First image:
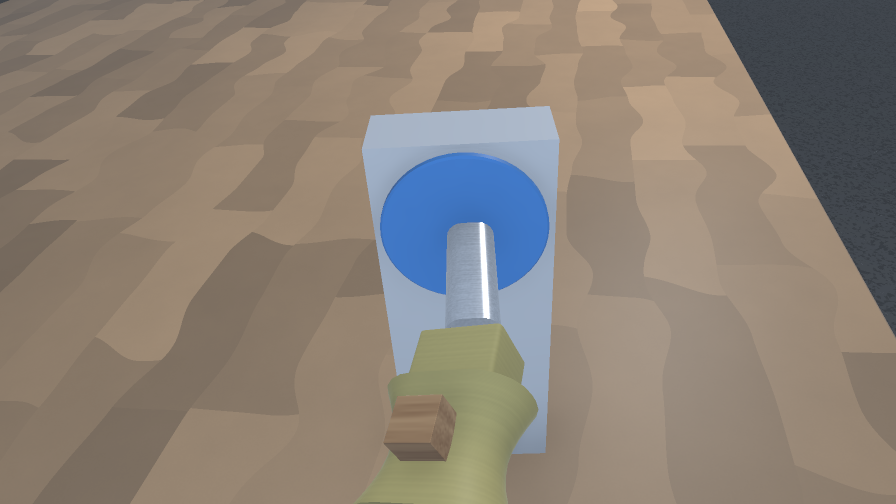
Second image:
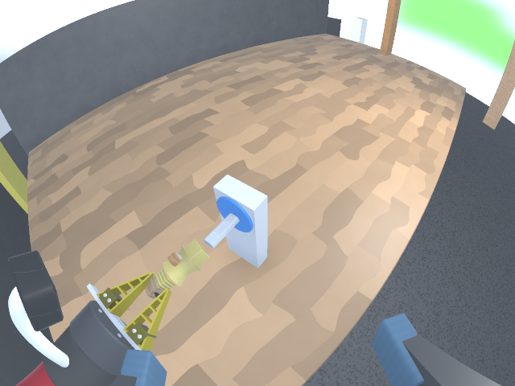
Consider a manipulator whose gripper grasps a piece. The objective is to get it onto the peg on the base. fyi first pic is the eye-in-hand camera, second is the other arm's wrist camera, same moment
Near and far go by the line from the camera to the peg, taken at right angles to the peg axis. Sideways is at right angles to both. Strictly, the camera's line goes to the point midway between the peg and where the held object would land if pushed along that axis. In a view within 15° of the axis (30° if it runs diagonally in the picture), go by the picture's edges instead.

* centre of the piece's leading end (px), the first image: x=473, y=347
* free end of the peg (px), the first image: x=473, y=332
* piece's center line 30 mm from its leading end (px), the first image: x=446, y=462
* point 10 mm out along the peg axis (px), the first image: x=474, y=360
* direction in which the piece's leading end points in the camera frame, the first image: [0.21, -0.73, 0.65]
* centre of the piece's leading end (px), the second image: x=202, y=248
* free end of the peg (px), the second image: x=208, y=244
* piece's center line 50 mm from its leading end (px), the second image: x=167, y=277
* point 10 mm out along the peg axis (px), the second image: x=202, y=250
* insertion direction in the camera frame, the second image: [0.59, -0.62, 0.51]
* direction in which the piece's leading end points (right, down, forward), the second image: [0.74, -0.63, 0.25]
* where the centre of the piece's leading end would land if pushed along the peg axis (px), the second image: x=207, y=242
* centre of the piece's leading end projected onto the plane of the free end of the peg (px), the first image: x=472, y=322
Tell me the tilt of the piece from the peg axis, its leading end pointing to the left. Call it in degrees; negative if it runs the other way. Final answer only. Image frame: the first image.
-12
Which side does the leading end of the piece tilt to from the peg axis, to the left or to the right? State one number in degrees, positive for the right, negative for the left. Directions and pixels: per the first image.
12
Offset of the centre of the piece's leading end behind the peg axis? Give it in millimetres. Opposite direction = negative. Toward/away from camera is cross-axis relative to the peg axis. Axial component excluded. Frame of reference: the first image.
-3
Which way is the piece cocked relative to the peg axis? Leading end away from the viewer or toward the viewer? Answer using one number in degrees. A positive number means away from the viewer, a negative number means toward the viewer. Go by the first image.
-12
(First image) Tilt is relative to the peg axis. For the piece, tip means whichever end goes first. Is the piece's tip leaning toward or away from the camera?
It's leaning toward the camera.
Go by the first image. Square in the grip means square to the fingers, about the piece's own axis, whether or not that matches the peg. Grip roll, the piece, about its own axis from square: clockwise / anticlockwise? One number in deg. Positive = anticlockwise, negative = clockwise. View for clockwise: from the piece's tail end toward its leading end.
26
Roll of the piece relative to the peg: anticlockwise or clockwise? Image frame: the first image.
anticlockwise
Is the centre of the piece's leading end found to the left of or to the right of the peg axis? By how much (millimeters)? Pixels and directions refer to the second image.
left, 2 mm
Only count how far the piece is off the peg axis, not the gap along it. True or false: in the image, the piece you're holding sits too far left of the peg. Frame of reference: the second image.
True
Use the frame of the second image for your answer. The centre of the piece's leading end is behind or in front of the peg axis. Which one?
in front
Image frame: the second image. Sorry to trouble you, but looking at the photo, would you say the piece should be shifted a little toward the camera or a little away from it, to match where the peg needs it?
away
